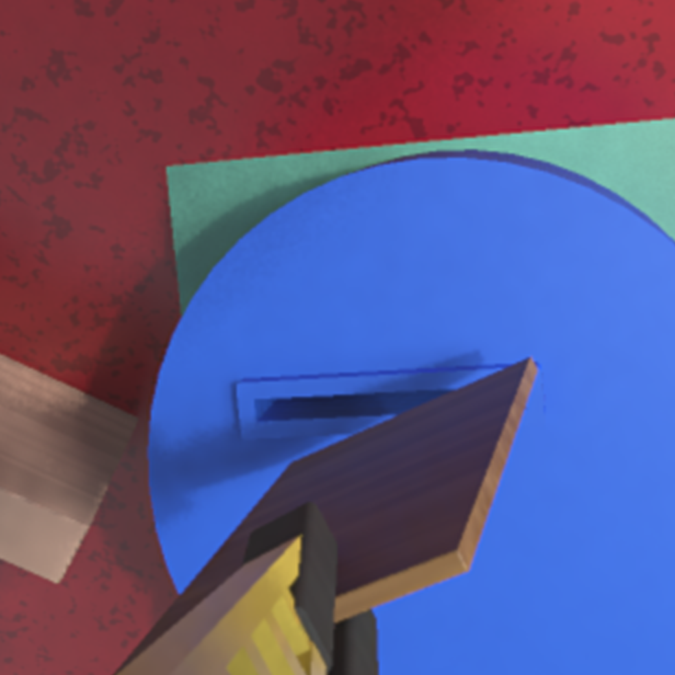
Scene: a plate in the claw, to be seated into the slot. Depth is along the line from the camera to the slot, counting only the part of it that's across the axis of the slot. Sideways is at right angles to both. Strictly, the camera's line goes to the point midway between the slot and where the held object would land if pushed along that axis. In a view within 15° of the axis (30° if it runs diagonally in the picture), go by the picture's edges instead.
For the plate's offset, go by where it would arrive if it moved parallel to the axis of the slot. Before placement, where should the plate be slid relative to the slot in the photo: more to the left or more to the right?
It should be slid more to the left.

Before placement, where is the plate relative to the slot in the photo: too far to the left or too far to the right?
It's too far to the right.

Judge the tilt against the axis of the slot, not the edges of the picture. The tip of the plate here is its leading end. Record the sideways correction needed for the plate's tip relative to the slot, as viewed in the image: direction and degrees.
Left, 4°

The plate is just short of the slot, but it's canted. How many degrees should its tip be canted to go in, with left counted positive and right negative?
+4°

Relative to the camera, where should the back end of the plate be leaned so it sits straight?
Toward the camera

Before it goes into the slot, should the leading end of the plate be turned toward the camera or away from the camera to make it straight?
away

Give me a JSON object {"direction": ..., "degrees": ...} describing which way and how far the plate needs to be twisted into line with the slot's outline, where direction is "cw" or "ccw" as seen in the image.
{"direction": "cw", "degrees": 22}

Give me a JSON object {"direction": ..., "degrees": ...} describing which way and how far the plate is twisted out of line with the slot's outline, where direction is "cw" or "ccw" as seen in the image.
{"direction": "ccw", "degrees": 22}

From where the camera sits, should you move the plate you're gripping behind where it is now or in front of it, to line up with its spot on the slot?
Behind

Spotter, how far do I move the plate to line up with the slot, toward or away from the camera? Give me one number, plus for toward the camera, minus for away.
-3 mm
